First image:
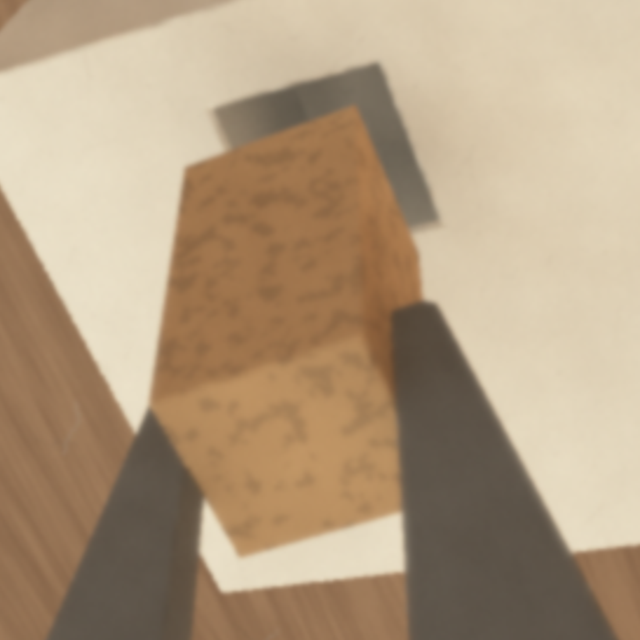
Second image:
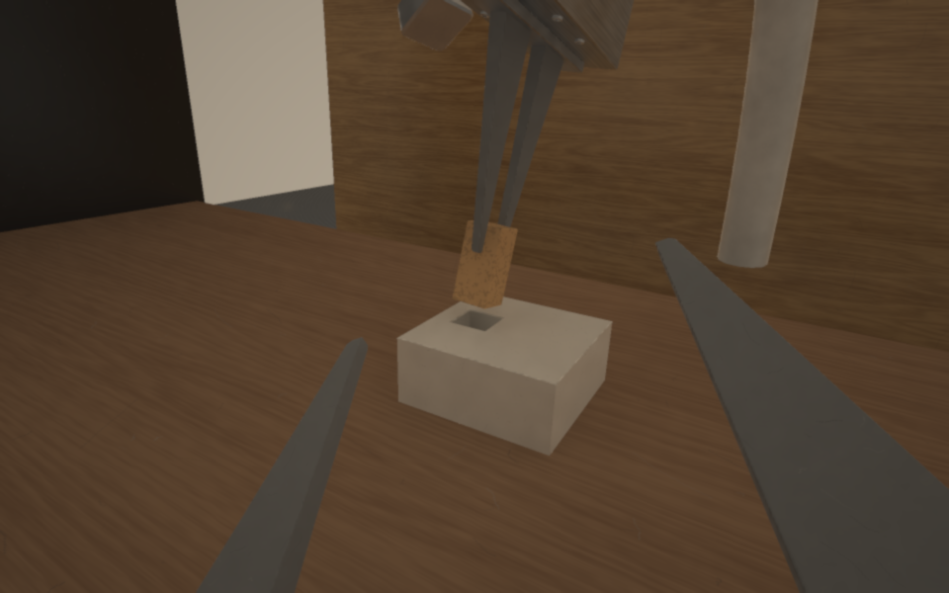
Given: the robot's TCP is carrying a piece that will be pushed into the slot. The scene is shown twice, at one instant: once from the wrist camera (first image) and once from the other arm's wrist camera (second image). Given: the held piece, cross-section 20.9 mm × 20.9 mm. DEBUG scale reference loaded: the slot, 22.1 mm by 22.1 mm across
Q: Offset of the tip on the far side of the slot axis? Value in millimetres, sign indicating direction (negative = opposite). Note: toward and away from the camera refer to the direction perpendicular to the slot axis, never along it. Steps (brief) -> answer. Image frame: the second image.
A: The second image: tip at x=477, y=302, slot at x=477, y=319
The first image: tip at x=303, y=209, slot at x=325, y=166
Let g be the gap along the axis, d the offset away from the second image's camera, and s the offset to the right in the second image
s ≈ -0.4 mm
In the second image it looks 10.0 mm out along the axis: 0.92 g + 0.39 d = 10.0
In the first image it looks 5.5 mm out along the axis: 0.53 g - 0.8 d + 0.26 s = 5.5
Solving: g = 10.8 mm, d = 0.2 mm
=> 0.2

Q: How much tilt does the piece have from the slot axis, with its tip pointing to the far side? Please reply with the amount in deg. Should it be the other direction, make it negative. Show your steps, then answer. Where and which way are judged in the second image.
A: If it were straight, the piece would be seen about 69° from end-on
It's seen about 78° from end-on
Its tail end leans 78 - 69 = 9° to the far side, so its tip points to the near side
=> -9

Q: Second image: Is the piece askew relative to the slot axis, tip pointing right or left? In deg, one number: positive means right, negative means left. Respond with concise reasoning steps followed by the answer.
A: Tip at x=477, y=302
30 mm back along its center line: x=487, y=250
If it were straight, that would be at x=478, y=251
The difference has a component of 9.0 px right
At about 1.81 px/mm, that's 9.0 / 1.81 = 5.0 mm
Its tail end leans asin(5.0 / 30) = 10° that way, so its tip points left
=> -10

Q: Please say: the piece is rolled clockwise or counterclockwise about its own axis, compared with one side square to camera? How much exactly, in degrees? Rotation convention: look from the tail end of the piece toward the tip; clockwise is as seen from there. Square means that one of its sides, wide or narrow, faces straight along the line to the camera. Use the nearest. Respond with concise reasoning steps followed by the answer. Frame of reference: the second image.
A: Across its tip, its midline runs from x=461, y=297 to x=493, y=307
Square to the camera, that would run from x=459, y=298 to x=495, y=305
So it's rolled about 26° clockwise
=> 26° clockwise

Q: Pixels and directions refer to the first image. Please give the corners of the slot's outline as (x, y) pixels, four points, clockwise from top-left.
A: x=211, y=110, x=377, y=64, x=439, y=223, x=278, y=258

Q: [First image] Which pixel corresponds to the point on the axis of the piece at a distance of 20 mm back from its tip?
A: x=301, y=305

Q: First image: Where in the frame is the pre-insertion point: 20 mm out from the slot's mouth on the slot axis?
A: x=285, y=254

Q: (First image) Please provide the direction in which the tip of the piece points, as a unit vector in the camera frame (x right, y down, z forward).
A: [0.05, -0.59, 0.81]

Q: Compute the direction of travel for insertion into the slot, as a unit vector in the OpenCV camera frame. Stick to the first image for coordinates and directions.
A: [0.27, -0.58, 0.77]

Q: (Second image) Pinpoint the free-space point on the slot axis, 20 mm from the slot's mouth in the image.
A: x=478, y=286

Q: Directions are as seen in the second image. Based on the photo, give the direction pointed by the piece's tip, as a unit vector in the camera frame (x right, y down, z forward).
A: [-0.20, 0.96, 0.20]

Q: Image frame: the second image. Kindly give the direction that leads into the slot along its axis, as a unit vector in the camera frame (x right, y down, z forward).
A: [-0.03, 0.94, 0.35]

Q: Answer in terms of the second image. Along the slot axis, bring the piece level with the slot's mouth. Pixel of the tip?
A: x=476, y=319

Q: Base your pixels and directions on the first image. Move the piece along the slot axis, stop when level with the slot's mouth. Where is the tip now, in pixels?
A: x=324, y=164

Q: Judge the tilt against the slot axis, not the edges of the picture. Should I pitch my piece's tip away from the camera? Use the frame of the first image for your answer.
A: No.

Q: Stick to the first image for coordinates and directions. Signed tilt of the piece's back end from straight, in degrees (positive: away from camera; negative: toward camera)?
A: -5°
